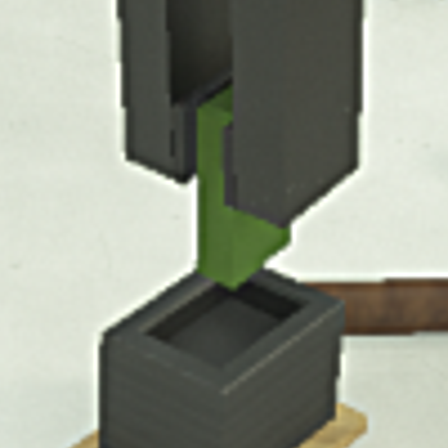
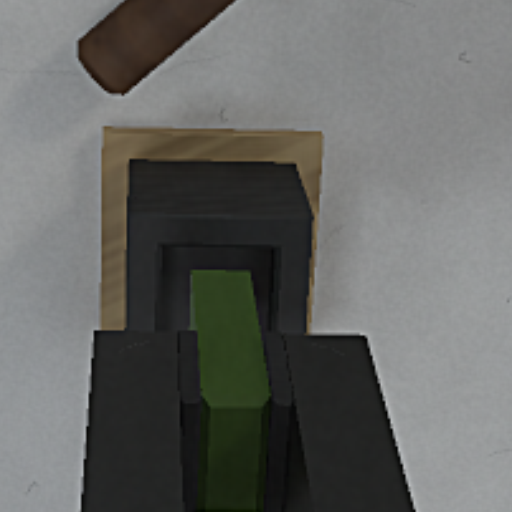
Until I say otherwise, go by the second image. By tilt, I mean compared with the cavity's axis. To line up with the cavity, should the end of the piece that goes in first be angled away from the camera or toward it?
away

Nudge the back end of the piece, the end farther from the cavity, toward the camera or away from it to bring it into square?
Toward the camera

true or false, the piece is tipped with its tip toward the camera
true

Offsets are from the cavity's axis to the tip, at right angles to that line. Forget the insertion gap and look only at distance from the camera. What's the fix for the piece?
Move it away from the camera.

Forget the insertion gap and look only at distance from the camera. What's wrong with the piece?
Too close to the camera.

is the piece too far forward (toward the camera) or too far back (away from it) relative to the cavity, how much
too far forward, 4.6 mm
